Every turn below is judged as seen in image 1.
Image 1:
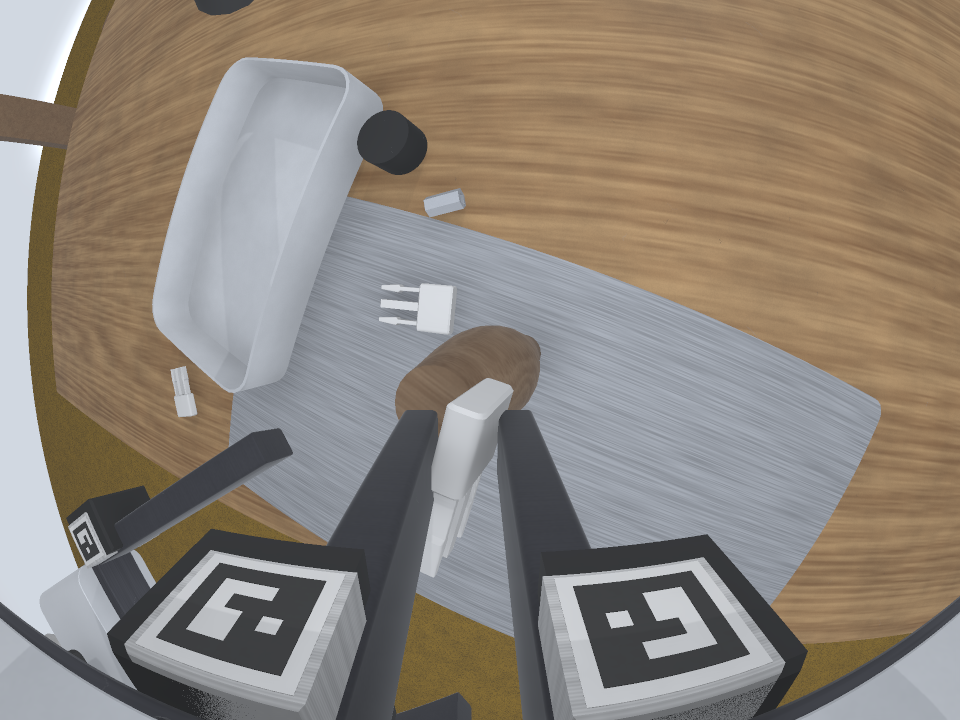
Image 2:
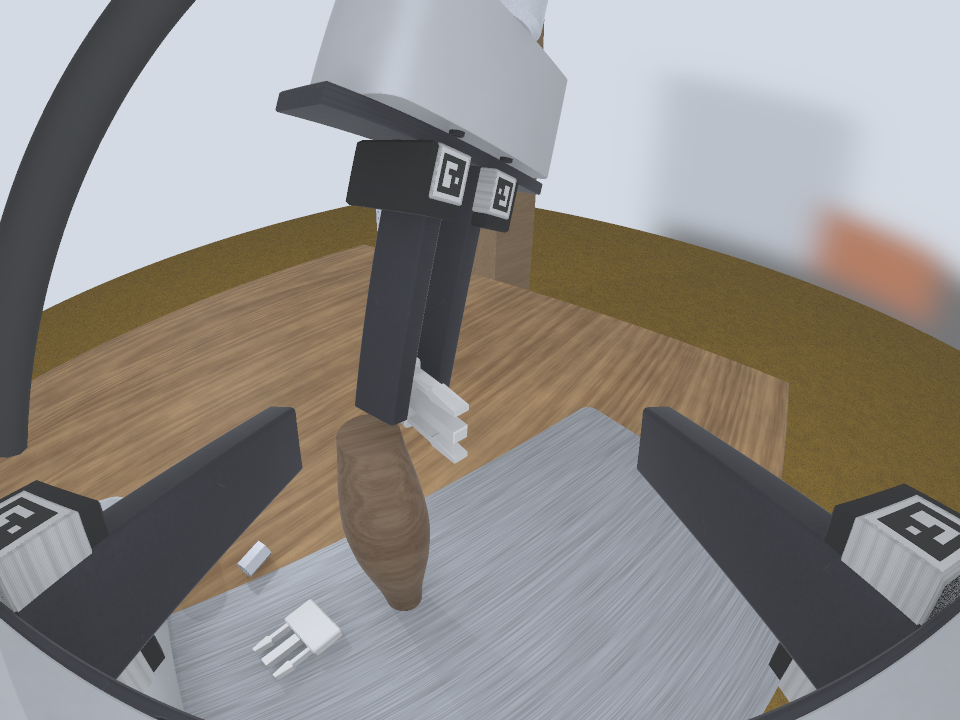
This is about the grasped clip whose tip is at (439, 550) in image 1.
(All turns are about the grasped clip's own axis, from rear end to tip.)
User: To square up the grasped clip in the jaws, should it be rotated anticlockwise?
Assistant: Yes
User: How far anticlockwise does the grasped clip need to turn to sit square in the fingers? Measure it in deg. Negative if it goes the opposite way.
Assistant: 18
